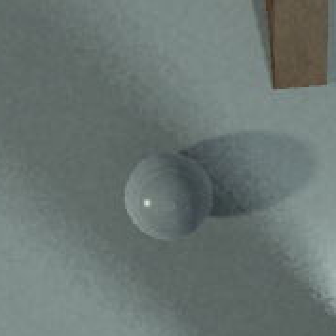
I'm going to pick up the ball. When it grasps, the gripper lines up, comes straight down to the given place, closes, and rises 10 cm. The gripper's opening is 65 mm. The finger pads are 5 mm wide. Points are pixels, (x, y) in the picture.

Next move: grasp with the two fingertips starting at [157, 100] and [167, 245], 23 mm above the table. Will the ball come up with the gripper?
Yes
